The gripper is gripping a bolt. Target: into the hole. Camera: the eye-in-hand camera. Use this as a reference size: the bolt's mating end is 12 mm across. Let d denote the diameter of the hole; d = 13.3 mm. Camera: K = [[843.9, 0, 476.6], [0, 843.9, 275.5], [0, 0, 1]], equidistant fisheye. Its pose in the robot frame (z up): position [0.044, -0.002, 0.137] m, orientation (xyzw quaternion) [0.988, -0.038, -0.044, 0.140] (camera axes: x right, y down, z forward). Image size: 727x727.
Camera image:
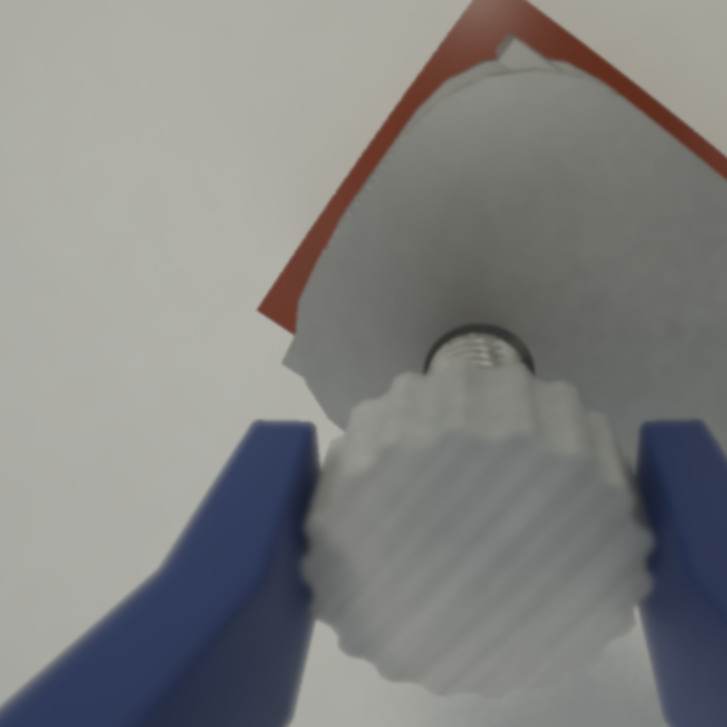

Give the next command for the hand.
It's lined up and straight, so slide it straight in.
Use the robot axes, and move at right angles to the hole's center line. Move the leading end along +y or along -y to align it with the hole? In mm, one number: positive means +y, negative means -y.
0.1
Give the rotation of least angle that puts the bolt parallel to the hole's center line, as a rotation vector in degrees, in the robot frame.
[0, 0, 0]
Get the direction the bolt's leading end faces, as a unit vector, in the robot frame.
[-0.07, 0.07, -1.00]
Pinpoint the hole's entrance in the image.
(479, 374)
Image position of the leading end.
(477, 376)
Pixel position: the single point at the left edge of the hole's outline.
(423, 375)
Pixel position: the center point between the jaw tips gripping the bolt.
(478, 498)
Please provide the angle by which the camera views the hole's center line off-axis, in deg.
26
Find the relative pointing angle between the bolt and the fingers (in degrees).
0
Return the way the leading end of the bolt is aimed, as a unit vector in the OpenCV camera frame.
[0.00, -0.34, 0.94]
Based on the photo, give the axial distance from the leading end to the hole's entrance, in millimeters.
0.2
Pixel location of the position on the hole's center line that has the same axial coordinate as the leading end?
(479, 375)
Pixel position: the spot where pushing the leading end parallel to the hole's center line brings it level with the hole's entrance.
(477, 375)
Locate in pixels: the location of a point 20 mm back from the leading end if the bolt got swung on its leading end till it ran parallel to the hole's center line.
(477, 467)
